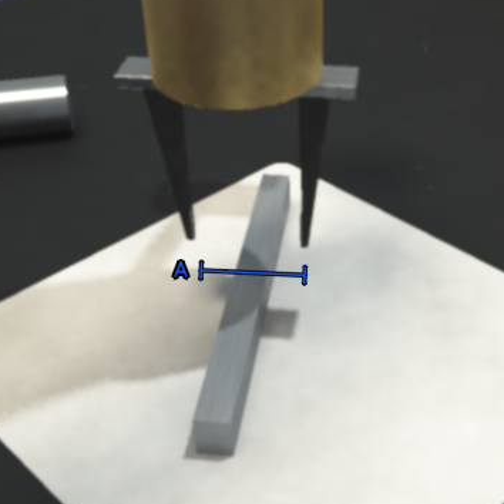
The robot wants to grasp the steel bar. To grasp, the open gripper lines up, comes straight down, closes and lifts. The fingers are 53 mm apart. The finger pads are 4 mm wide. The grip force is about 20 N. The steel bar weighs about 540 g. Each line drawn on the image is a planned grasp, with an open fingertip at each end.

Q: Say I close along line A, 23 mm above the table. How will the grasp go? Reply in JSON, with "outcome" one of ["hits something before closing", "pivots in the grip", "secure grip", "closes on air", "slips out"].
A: {"outcome": "closes on air"}
